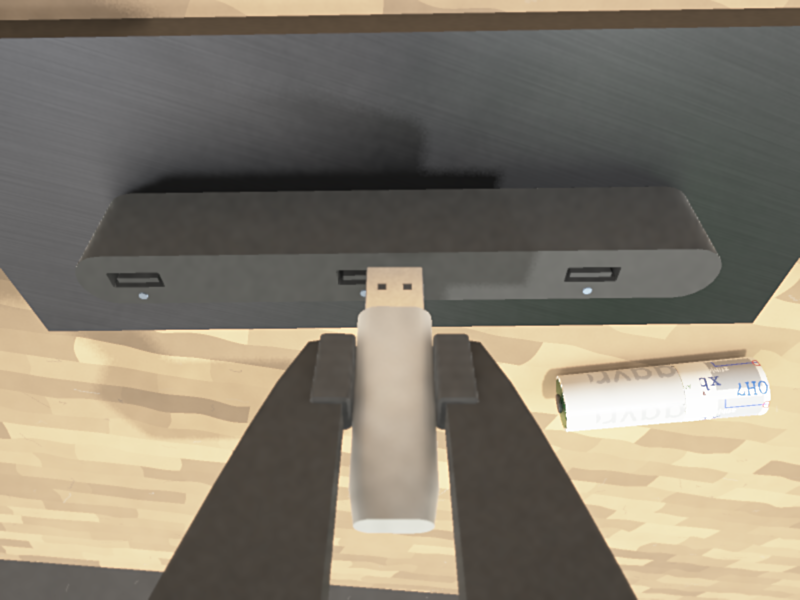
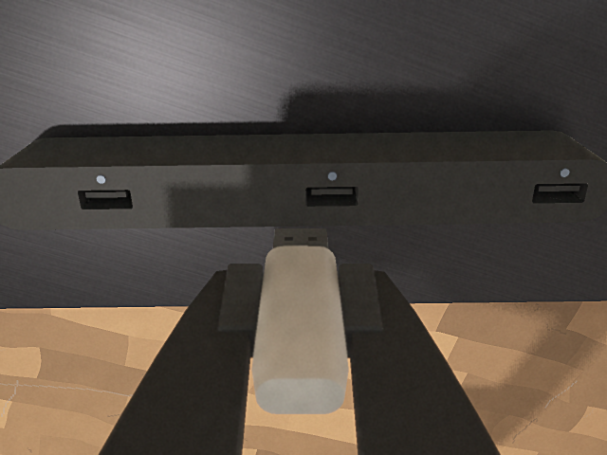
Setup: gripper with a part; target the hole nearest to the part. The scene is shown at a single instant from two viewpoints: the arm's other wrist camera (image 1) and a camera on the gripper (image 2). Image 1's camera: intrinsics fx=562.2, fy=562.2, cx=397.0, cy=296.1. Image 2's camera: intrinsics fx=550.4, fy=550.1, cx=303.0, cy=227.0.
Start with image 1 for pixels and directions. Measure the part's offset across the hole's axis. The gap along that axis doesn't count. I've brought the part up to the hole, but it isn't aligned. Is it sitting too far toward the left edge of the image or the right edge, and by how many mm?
The right edge, 7.1 mm
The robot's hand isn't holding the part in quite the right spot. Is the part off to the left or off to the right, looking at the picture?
It's off to the right.
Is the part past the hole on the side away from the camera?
No
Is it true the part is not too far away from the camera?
Yes
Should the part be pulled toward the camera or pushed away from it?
pushed
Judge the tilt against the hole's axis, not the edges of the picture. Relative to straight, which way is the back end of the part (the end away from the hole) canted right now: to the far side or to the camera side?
Far side
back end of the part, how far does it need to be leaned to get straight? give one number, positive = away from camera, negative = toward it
-2°
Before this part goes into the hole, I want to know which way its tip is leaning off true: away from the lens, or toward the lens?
Toward the lens
